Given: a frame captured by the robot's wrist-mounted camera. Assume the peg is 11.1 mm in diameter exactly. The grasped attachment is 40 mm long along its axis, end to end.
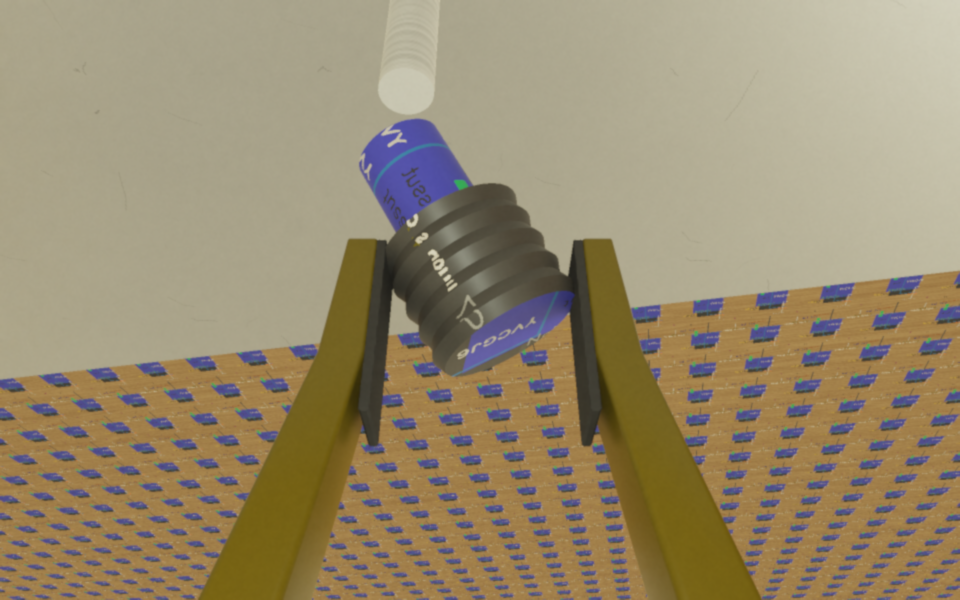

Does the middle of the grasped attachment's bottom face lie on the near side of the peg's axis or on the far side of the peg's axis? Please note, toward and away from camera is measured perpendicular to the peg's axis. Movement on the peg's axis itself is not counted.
Near side
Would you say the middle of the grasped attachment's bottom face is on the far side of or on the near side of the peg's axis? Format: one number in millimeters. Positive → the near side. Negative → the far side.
+4
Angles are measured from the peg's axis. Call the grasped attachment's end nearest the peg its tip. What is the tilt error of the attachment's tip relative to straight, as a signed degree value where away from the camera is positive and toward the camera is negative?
-9°
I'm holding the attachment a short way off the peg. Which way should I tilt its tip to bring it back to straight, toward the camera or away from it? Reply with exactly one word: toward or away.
away
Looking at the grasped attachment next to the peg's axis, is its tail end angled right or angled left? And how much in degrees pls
Right, 31 degrees
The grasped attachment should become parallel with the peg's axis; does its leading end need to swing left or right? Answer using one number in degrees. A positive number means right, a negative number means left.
+31
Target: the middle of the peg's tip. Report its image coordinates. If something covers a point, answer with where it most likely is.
(406, 91)
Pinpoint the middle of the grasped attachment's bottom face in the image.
(398, 149)
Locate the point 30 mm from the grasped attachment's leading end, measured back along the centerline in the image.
(481, 285)
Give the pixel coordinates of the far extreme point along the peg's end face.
(403, 114)
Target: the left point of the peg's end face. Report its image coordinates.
(378, 88)
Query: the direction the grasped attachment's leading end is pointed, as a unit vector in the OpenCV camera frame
[-0.48, -0.81, 0.34]
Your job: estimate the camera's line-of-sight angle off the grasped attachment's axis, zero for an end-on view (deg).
57 degrees
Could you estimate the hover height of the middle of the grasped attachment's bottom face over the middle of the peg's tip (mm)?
22 mm
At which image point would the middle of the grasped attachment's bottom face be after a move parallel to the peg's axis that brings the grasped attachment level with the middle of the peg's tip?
(406, 74)
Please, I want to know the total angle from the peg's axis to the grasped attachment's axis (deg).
32 degrees
